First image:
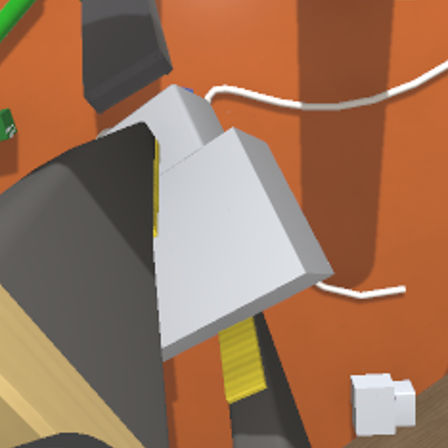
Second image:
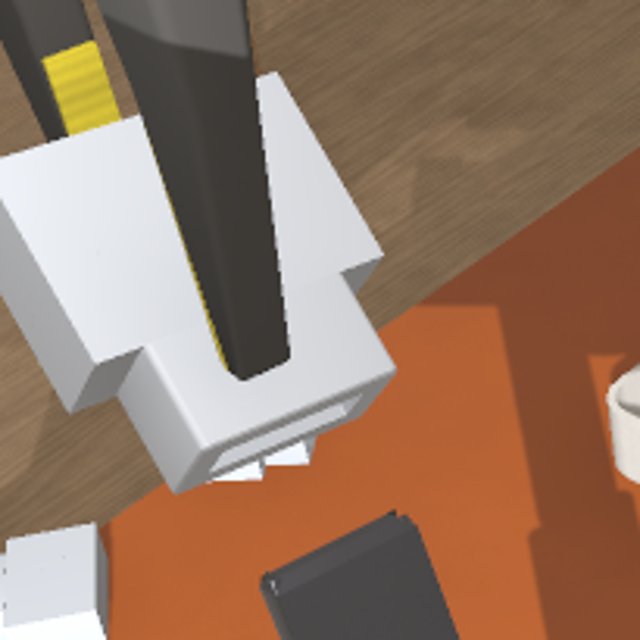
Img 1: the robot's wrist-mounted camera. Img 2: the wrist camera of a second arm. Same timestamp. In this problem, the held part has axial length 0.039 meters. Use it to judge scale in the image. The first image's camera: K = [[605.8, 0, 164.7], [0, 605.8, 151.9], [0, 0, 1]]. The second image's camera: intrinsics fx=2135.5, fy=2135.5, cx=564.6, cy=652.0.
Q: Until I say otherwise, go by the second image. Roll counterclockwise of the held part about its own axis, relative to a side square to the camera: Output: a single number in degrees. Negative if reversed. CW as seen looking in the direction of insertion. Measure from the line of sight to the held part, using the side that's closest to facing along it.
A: 27
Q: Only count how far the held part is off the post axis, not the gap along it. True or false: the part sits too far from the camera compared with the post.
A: True
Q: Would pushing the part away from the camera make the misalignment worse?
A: Yes
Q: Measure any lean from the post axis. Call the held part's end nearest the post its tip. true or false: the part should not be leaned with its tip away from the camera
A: false
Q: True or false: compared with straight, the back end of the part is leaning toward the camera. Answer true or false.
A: false
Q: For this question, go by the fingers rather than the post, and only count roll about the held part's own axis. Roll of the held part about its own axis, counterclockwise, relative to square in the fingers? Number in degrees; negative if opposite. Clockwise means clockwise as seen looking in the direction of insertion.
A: 12
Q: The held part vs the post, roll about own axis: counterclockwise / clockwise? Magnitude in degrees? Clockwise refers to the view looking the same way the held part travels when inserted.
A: 11° counterclockwise
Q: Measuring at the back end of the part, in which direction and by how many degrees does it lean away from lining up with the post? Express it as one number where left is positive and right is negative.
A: +8°
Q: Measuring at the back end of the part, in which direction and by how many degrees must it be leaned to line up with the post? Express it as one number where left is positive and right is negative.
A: -8°
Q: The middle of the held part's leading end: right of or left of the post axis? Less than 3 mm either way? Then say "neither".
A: neither
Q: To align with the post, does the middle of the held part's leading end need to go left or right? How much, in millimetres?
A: 0.3 mm right
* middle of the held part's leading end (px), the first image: (138, 131)
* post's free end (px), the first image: (128, 86)
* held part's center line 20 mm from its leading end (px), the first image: (176, 223)
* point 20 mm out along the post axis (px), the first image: (136, 141)
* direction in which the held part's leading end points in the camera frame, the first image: [-0.36, -0.83, 0.42]
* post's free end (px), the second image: (334, 544)
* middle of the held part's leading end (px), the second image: (286, 432)
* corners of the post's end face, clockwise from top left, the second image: (257, 575), (392, 507), (410, 515), (273, 583)
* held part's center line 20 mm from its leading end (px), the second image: (202, 286)
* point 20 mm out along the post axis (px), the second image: (272, 389)
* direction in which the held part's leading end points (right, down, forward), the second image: [0.50, 0.86, -0.07]
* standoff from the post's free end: 14.0 mm
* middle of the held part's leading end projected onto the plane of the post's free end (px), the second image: (329, 540)
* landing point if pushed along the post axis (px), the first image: (132, 94)
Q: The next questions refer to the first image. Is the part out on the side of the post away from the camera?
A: Yes
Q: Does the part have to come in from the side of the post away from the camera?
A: Yes
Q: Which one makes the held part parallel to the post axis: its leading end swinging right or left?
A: right
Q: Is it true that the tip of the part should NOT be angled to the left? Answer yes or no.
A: yes
